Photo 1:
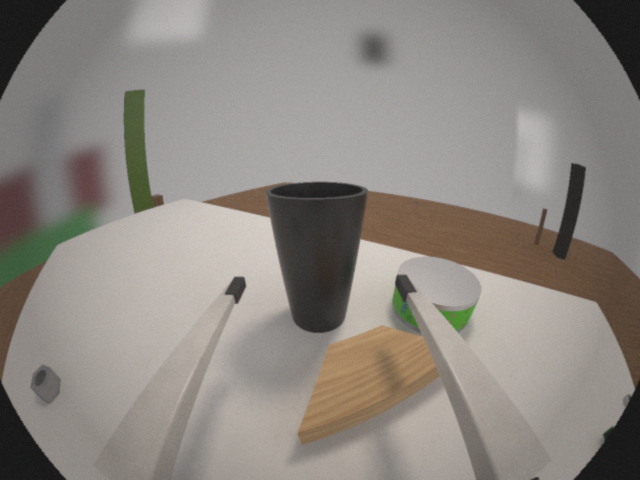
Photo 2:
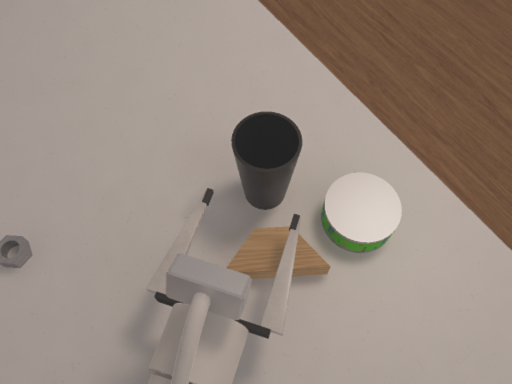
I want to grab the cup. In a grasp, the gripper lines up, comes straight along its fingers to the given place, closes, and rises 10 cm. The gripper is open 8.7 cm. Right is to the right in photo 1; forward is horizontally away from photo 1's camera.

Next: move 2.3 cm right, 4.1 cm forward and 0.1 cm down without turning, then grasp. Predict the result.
A finger hits the cup on the way in.

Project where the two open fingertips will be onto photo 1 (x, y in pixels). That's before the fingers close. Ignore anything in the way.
[292, 252] and [406, 250]
